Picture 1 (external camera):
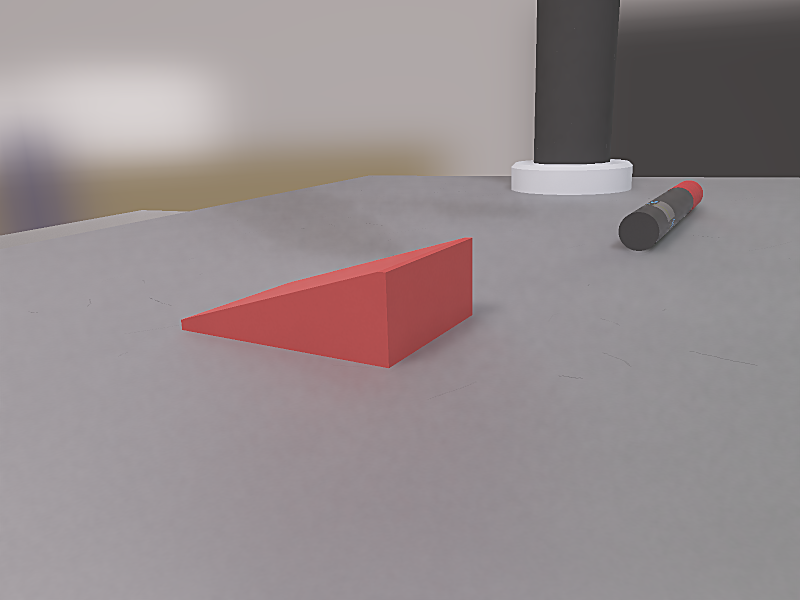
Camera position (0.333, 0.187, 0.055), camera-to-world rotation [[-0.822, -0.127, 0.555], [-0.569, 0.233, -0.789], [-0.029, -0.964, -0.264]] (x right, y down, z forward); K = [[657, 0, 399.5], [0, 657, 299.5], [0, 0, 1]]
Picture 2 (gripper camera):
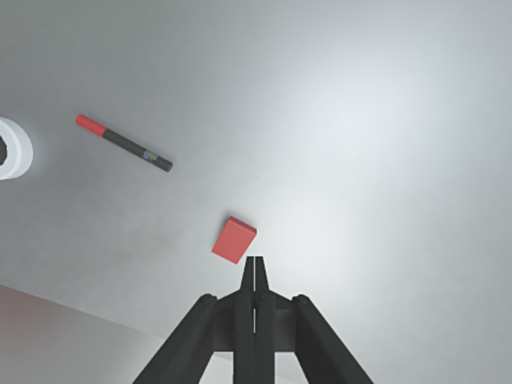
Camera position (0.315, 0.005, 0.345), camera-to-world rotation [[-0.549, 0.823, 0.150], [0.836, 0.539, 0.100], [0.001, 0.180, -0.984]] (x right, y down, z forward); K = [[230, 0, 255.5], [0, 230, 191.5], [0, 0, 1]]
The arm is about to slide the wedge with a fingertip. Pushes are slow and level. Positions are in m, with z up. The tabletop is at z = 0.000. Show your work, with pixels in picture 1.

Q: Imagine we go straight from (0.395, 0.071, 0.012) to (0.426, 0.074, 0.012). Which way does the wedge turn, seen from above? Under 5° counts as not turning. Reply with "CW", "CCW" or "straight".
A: Center of mass: (353, 299)
Path: (475, 331) to (353, 313)
Looking along the push, its line passes 0.023 m left of the center of mass.
Pushing on the left turns it clockwise.
Answer: CW
